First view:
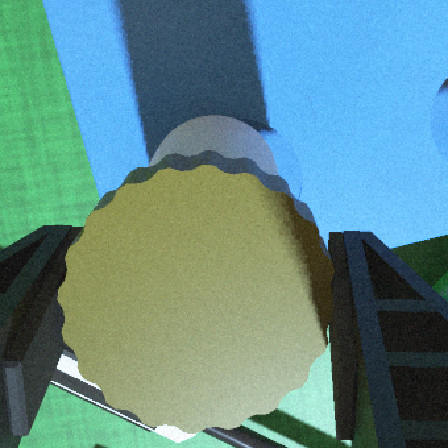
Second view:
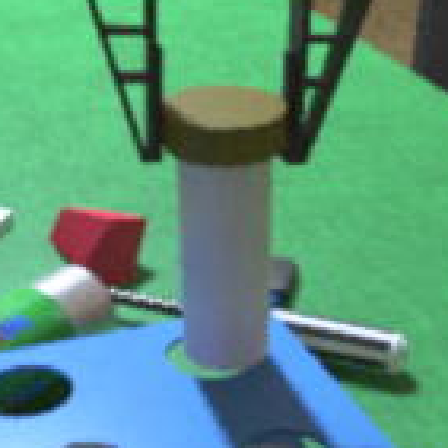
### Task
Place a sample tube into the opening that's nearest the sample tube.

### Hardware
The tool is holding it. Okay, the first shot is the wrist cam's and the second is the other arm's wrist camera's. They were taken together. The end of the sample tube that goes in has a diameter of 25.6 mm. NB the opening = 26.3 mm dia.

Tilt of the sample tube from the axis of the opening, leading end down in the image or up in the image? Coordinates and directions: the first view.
down
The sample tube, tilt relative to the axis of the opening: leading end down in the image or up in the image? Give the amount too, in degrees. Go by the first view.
down, 3°
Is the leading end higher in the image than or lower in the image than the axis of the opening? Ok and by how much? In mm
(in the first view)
higher, 1 mm
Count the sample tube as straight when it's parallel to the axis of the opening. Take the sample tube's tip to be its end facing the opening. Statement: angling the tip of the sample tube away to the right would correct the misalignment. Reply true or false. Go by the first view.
true
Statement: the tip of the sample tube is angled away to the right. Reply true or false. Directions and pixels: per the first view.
false
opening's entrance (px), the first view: (239, 180)
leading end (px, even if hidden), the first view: (214, 176)
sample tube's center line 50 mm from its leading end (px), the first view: (206, 242)
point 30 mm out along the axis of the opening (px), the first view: (233, 223)
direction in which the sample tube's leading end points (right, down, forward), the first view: [-0.08, -0.11, 0.99]
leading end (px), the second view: (226, 348)
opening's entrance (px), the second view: (209, 353)
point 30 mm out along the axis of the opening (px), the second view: (210, 264)
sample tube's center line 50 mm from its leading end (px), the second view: (225, 196)
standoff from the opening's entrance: 2 mm
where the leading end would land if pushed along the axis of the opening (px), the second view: (226, 355)
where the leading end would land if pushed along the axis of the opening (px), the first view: (215, 174)
